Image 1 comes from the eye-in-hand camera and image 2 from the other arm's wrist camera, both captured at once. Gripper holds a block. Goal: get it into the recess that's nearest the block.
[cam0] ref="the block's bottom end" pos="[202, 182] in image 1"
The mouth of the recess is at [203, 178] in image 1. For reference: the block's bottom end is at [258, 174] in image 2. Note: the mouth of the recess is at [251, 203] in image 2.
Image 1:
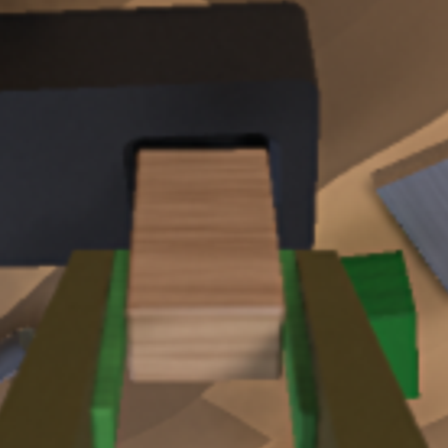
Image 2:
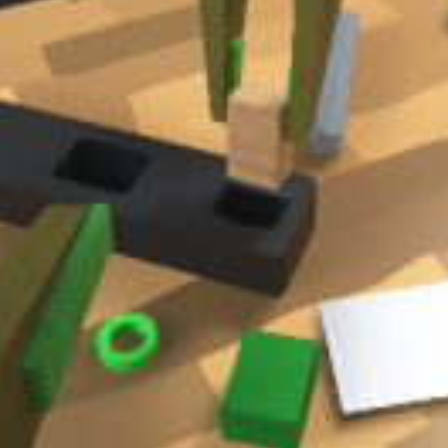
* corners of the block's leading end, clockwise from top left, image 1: [143, 152], [262, 151], [260, 210], [145, 211]
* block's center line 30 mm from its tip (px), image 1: [205, 318]
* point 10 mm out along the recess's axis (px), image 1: [203, 220]
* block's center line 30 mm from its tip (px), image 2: [260, 107]
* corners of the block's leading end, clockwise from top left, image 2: [242, 158], [288, 171], [275, 190], [229, 176]
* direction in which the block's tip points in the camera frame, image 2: [-0.07, 0.84, 0.54]
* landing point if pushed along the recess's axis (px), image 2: [259, 190]
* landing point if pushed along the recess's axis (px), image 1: [202, 146]
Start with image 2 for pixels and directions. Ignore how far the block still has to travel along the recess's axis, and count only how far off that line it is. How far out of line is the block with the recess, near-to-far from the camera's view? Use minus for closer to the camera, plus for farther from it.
+6.5 mm
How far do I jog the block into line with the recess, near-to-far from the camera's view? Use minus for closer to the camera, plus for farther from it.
-6.5 mm
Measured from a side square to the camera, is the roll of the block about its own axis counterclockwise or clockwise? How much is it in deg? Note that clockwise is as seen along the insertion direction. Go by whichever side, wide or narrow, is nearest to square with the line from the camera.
clockwise, 23°
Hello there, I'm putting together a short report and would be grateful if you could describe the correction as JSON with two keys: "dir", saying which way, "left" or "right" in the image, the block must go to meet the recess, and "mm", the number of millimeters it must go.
{"dir": "left", "mm": 3.2}
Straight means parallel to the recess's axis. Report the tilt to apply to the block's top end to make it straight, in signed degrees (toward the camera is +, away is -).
+6°
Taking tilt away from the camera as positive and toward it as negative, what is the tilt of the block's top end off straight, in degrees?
+6°
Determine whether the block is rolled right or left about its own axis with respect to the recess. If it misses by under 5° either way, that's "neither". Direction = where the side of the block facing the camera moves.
neither
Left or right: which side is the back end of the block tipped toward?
Right
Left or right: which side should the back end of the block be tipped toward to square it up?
Left
